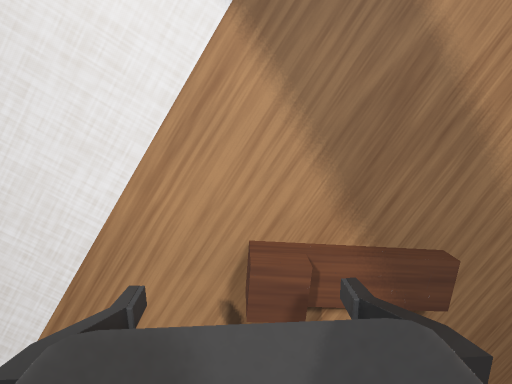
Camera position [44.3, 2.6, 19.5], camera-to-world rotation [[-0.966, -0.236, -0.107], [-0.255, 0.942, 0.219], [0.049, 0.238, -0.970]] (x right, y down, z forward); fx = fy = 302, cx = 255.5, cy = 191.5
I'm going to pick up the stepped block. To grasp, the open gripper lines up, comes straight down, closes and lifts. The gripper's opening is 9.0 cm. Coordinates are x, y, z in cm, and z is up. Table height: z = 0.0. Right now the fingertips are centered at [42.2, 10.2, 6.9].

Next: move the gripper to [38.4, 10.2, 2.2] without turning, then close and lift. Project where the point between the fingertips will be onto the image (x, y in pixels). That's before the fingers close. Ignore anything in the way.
[301, 262]

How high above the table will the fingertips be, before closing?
2.2 cm

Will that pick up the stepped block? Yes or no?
Yes

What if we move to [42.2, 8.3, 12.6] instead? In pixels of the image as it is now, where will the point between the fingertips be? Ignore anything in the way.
[264, 348]

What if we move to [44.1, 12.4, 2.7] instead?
[203, 278]

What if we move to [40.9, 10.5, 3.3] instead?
[263, 266]

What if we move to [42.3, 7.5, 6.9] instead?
[257, 238]

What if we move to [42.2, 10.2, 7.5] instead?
[244, 298]

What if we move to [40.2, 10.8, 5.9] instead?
[278, 298]

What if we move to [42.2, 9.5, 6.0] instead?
[247, 268]
